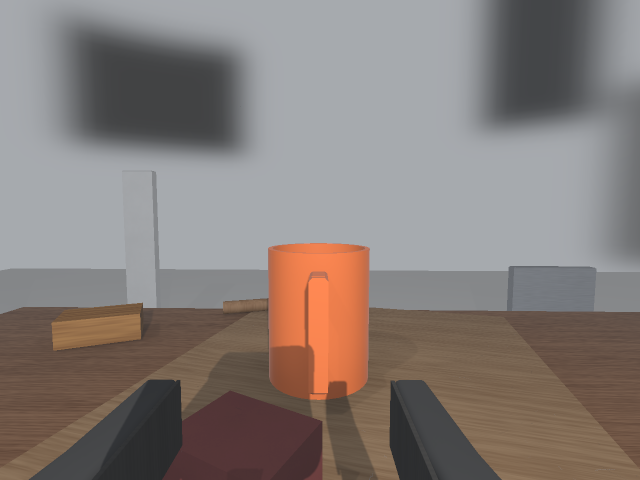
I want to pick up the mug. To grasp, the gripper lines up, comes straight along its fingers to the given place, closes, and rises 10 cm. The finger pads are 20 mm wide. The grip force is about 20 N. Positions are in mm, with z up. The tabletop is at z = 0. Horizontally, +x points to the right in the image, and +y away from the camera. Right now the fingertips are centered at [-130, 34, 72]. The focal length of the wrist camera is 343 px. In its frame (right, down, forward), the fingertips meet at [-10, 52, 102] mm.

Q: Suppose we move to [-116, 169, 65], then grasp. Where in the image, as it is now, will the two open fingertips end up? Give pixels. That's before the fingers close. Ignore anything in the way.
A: [281, 309] and [371, 309]

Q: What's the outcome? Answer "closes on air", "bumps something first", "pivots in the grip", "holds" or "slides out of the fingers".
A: holds
